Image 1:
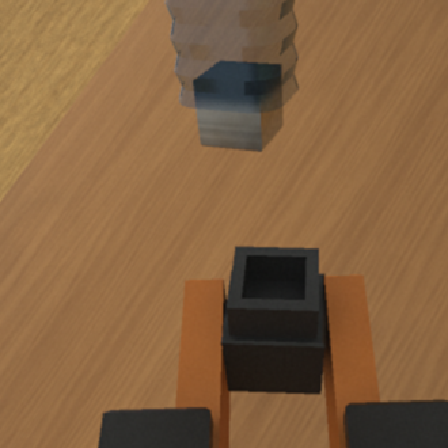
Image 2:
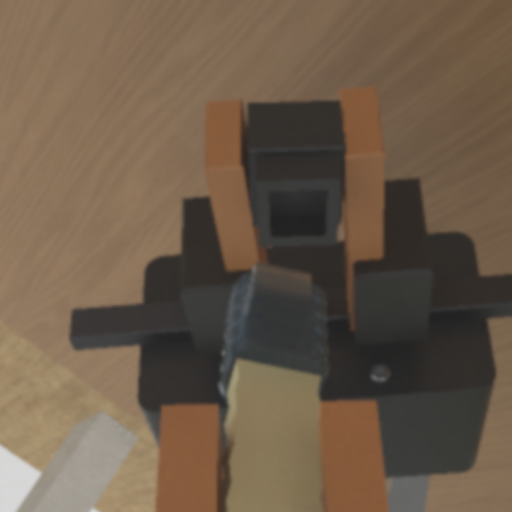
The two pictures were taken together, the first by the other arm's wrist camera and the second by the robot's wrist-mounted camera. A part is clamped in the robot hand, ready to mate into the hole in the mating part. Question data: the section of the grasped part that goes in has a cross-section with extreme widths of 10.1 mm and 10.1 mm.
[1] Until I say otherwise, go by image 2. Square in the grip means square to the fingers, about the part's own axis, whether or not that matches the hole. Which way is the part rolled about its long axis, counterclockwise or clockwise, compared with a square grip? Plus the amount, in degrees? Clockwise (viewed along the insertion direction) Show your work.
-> Across its tip, its midline runs from (250, 284) to (302, 295)
Square in the fingers, that would run from (249, 289) to (302, 289)
So it's rolled about 15° clockwise
So: Clockwise, 15°
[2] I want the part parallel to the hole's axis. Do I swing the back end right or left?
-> Right
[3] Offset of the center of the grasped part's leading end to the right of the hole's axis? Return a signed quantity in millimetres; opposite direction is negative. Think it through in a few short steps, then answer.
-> Tip at (276, 289), hole at (298, 214)
Gap along the axis ≈ 25.9 mm
Pushed straight in, it lands at (273, 196)
Its miss has a component of 24.4 px left
Scale that way ≈ 5.05 px/mm
Offset = 24.4 / 5.05 = 4.8 mm
So: -4.8
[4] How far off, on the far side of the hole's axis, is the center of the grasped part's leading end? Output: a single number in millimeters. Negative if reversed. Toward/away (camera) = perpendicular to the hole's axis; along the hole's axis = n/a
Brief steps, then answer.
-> Image 2: tip at (276, 289), hole at (298, 214)
Image 1: tip at (243, 136), hole at (274, 276)
Let g be the gap along the axis, d the offset away from image 2's camera, and s the offset to the right in image 2
s ≈ -4.8 mm
In image 2 it looks 12.8 mm out along the axis: 0.63 g + 0.77 d + 0.02 s = 12.8
In image 1 it looks 21.9 mm out along the axis: 0.72 g - 0.7 d - 0.03 s = 21.9
Solving: g = 25.9 mm, d = -4.4 mm
So: -4.4
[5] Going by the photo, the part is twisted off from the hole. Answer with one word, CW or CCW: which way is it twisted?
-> CW
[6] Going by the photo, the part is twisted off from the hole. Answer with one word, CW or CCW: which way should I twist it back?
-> CCW
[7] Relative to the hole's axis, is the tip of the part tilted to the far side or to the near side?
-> Far side
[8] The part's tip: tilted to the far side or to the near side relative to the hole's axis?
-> Far side
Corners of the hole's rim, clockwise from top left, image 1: (246, 254), (306, 256), (305, 300), (241, 298)
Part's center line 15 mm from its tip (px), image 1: (235, 32)
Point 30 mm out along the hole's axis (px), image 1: (272, 129)
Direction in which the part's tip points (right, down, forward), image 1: [0.04, 0.76, 0.64]
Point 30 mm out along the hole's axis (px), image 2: (304, 323)
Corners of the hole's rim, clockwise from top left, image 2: (268, 191), (327, 189), (326, 235), (270, 237)
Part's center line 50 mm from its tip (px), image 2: (270, 497)
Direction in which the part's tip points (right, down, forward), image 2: [0.01, -0.72, 0.70]
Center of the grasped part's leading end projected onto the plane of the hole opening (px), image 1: (250, 259)
